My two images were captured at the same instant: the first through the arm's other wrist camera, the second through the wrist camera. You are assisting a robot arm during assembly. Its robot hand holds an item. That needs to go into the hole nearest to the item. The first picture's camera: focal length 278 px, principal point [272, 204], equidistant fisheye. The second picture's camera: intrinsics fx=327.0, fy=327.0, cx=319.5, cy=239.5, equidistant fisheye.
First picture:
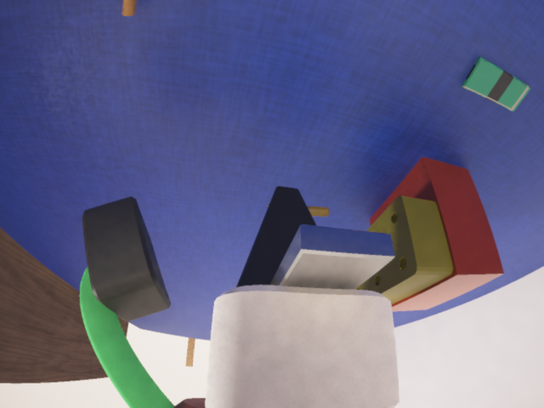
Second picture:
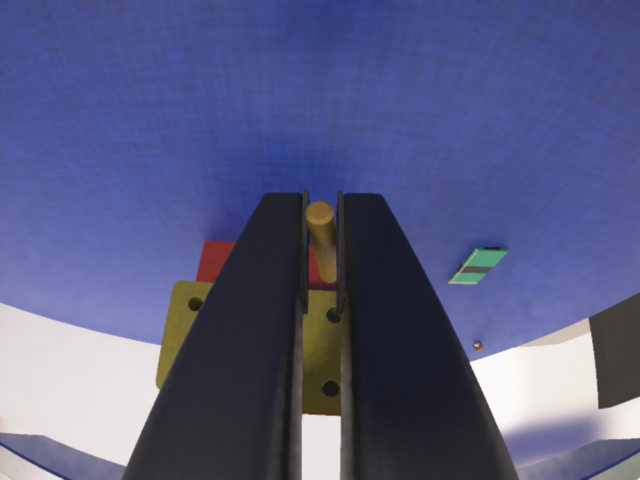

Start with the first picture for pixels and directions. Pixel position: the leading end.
[328, 212]
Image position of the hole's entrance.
[394, 217]
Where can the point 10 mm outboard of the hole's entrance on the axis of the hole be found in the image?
[377, 215]
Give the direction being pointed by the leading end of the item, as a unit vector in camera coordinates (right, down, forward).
[1.00, 0.06, 0.07]
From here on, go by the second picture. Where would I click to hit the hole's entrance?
[334, 314]
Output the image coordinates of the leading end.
[330, 274]
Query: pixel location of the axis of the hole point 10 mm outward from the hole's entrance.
[336, 306]
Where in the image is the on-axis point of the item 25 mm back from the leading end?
[321, 223]
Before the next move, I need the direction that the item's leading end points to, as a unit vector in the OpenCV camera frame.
[0.09, 0.45, 0.89]
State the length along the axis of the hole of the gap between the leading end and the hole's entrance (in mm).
36.2 mm
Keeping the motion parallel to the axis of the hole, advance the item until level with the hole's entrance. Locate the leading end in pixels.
[327, 314]
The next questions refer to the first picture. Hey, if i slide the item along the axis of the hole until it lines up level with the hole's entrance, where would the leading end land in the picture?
[391, 220]
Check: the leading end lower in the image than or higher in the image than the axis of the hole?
Lower
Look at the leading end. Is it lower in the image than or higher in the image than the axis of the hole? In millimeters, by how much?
Lower, 1.4 mm
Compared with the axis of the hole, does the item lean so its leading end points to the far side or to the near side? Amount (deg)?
Near side, 3 degrees
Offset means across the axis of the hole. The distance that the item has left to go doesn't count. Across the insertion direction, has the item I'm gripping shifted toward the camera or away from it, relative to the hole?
It has shifted away from the camera.
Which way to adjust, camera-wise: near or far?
Near.
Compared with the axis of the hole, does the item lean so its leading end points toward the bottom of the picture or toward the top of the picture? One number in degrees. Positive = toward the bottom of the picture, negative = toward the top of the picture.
-4
